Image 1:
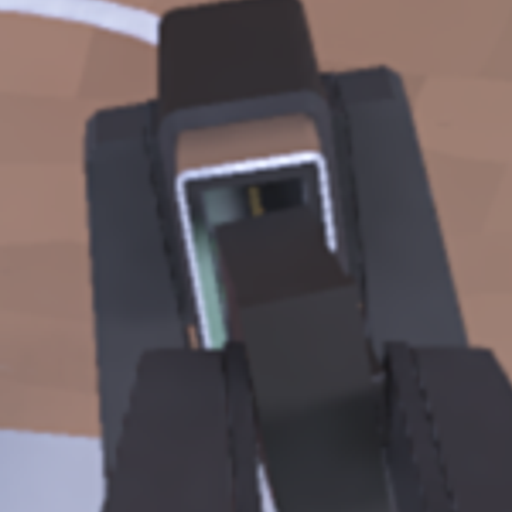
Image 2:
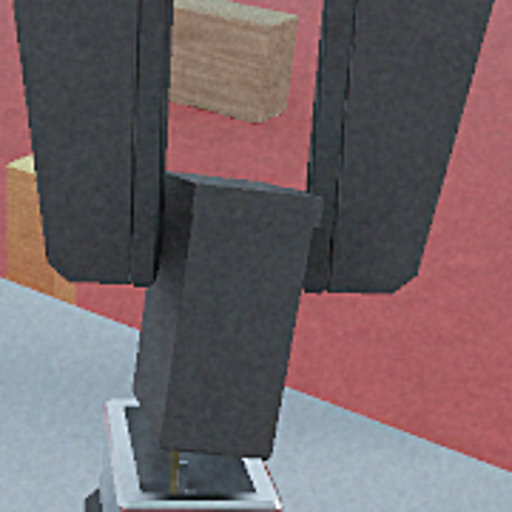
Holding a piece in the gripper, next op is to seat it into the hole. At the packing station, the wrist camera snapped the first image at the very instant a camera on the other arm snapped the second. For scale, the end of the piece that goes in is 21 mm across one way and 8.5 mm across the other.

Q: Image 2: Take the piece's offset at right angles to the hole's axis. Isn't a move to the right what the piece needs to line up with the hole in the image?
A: No
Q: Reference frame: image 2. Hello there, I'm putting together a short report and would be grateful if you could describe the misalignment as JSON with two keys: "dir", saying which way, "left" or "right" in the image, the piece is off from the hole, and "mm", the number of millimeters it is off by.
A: {"dir": "right", "mm": 1}
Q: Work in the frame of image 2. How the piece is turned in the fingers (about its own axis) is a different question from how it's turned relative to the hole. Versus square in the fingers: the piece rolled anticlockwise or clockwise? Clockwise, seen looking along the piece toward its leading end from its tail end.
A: Anticlockwise
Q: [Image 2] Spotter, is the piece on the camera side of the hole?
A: Yes
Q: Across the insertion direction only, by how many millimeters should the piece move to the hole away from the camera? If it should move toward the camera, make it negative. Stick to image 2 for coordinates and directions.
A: +2 mm
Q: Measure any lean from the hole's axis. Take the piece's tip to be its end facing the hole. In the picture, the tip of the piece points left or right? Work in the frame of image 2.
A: left
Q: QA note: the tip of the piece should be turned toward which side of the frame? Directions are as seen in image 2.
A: Right
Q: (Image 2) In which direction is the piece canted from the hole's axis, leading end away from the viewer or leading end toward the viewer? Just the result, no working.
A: Toward
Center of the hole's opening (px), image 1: (267, 289)
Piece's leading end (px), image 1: (278, 321)
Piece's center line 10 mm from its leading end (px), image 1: (298, 372)
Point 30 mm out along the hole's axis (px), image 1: (296, 504)
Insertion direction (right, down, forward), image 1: [-0.01, -0.51, 0.86]
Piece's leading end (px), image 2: (194, 424)
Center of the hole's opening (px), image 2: (184, 445)
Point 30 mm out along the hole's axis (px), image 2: (206, 61)
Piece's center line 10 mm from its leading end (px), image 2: (214, 301)
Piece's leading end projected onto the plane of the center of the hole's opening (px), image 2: (193, 453)
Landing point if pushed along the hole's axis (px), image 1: (276, 306)
